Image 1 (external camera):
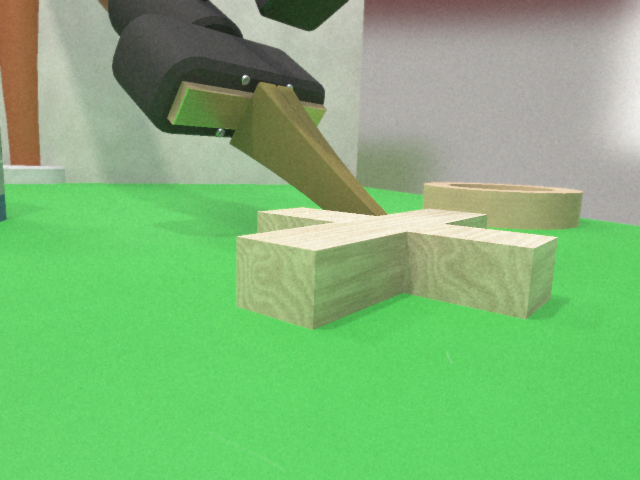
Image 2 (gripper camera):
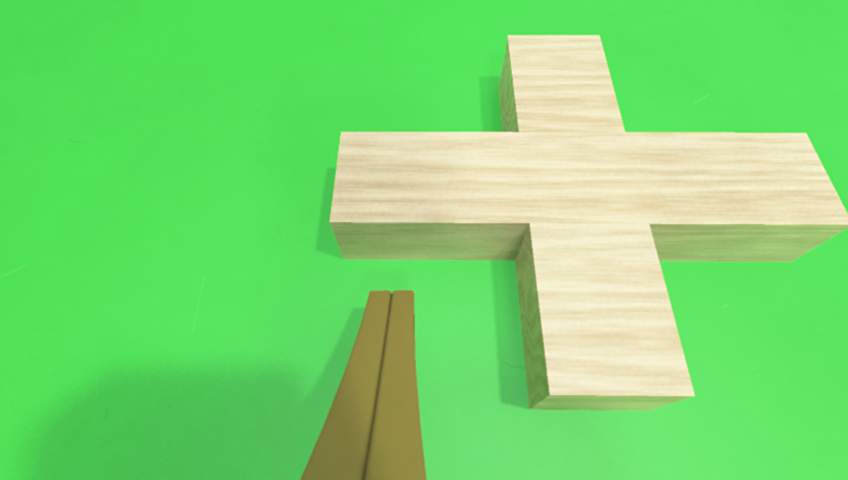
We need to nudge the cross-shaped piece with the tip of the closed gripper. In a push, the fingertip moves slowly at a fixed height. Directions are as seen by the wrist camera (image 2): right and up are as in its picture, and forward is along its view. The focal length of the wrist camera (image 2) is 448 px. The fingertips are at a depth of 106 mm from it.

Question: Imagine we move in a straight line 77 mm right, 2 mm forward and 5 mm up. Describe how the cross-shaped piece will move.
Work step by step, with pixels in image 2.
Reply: The push goes from (393, 316) to (713, 292).
In image 2, it goes mostly right.
The center of mass is at (568, 197).
The push's line passes below the center of mass.
Pushing right, below the center of mass, turns it counterclockwise.
Answer: It slides, and turns counterclockwise by about 40° (seen from above).
